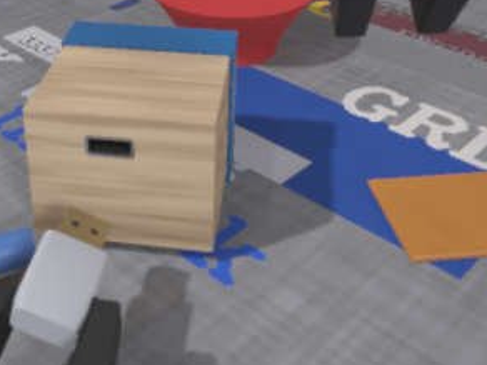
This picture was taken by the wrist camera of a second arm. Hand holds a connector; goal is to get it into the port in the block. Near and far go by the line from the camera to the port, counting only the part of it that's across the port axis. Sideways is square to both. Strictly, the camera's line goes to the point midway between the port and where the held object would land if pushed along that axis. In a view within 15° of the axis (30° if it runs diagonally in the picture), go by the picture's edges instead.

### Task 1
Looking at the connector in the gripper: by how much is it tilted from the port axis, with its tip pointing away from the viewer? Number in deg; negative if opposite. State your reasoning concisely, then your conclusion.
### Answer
If it were straight, the connector would be seen about 42° from end-on
It's seen about 42° from end-on
Its back end leans 42 - 42 = 0°
So: 0

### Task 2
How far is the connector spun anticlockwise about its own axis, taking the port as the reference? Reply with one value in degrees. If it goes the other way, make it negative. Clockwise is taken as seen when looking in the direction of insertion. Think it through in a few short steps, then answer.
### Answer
Across its tip, its midline runs from (66, 211) to (108, 228)
Matched to the port, that would run from (65, 217) to (110, 222)
So it's rolled about 21° clockwise
So: -21

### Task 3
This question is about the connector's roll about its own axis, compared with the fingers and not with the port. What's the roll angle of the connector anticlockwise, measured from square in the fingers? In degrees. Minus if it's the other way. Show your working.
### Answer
Across its tip, its midline runs from (66, 211) to (108, 228)
Square in the fingers, that would run from (65, 217) to (110, 222)
So it's rolled about 21° clockwise
So: -21

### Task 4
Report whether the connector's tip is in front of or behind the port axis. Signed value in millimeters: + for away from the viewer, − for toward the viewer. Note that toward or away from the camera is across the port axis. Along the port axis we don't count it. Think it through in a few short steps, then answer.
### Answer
Tip at (87, 219), port at (109, 147)
Gap along the axis ≈ 17.7 mm
Pushed straight in, it lands at (103, 180)
Its miss has a component of 32.7 px away from the viewer
Scale that way ≈ 2.87 px/mm
Offset = 32.7 / 2.87 = 11.4 mm
So: 11.4

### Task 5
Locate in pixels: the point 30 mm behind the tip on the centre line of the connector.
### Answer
(54, 302)

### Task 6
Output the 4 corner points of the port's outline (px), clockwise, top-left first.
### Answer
(87, 138), (130, 141), (131, 156), (88, 152)

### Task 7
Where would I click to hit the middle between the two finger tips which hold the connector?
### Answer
(56, 303)

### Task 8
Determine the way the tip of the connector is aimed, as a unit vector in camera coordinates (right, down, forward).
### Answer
[0.17, -0.42, 0.89]

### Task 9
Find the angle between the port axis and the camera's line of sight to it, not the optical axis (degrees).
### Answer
36°

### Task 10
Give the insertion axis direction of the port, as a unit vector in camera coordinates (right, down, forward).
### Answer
[0.17, -0.42, 0.89]

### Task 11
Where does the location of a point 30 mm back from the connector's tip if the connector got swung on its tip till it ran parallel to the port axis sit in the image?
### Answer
(54, 302)
